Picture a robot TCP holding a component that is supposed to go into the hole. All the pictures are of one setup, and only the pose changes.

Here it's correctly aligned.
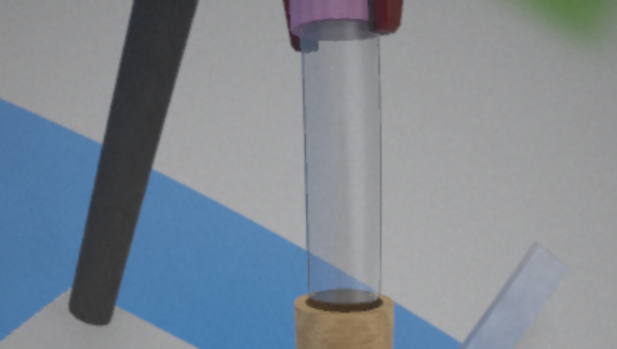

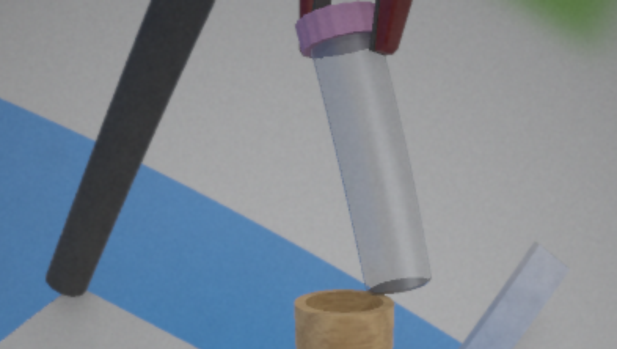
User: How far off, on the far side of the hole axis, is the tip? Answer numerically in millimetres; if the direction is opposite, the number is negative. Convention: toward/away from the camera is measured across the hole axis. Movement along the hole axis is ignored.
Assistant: 12.6

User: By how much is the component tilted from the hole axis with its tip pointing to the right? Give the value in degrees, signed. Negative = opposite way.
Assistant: 11.8

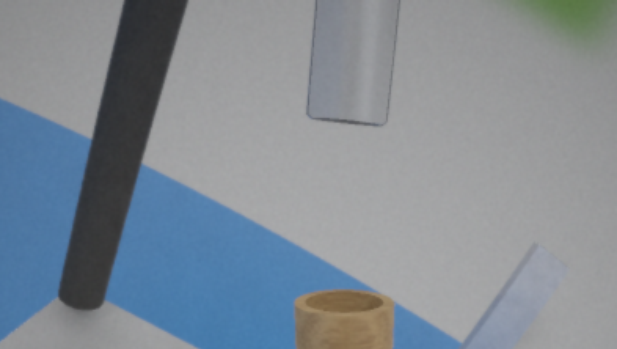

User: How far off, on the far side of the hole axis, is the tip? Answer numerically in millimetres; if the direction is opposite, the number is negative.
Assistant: -6.5

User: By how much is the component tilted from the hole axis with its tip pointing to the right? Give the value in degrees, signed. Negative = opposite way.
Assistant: -6.6

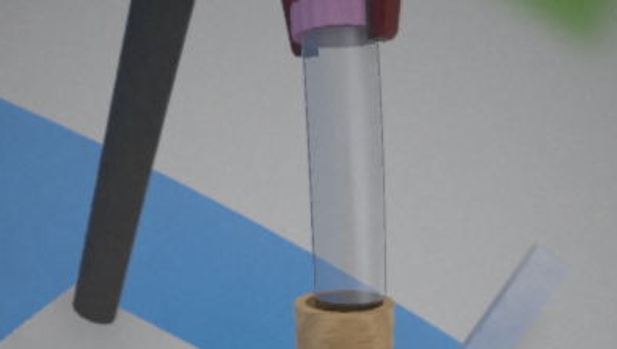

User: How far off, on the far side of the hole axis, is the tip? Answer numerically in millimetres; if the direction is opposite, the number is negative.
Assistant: 1.6

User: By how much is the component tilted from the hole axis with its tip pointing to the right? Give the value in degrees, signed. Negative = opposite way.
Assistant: 1.4

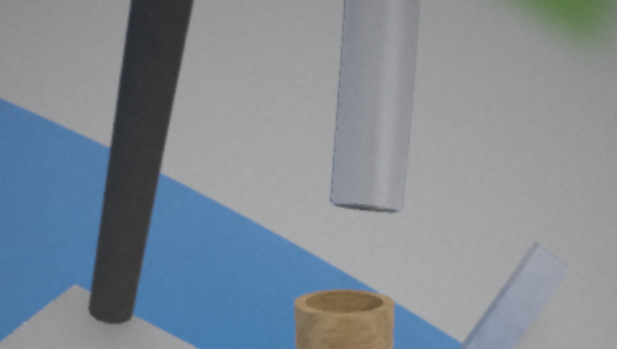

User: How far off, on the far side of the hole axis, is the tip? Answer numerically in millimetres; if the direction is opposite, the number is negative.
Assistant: 5.3

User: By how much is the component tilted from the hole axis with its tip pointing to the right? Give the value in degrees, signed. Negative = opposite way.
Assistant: -5.3

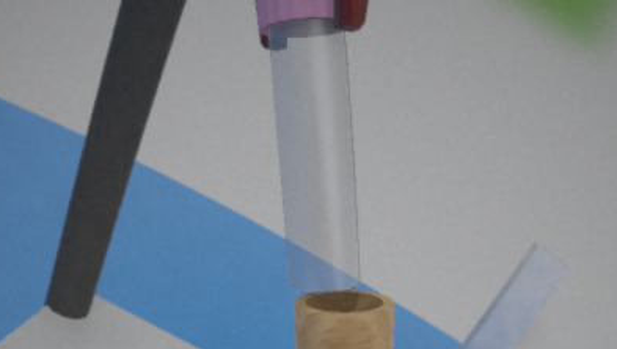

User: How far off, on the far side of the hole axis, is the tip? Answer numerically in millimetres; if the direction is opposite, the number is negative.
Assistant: 5.5

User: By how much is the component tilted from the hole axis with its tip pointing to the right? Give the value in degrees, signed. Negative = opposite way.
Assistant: 2.7

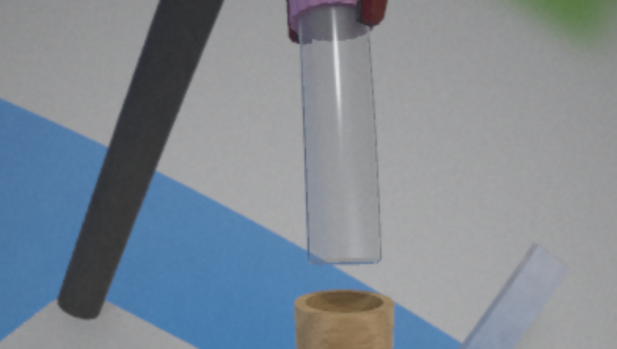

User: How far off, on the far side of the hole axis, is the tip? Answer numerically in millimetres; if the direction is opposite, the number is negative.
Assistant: 0.5

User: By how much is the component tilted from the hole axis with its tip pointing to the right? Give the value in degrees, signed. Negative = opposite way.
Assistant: 1.5

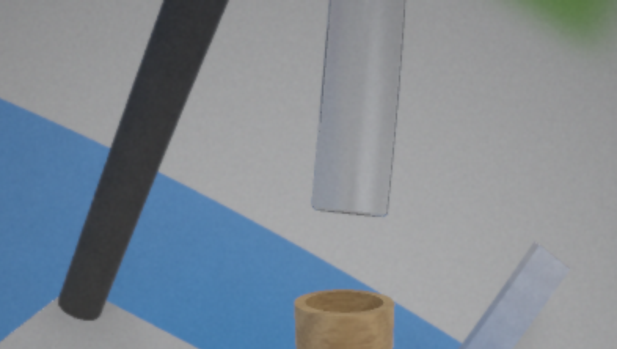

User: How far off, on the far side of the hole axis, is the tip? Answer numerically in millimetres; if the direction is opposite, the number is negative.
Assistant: -1.6

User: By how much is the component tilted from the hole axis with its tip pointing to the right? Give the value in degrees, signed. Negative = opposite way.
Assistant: -5.9
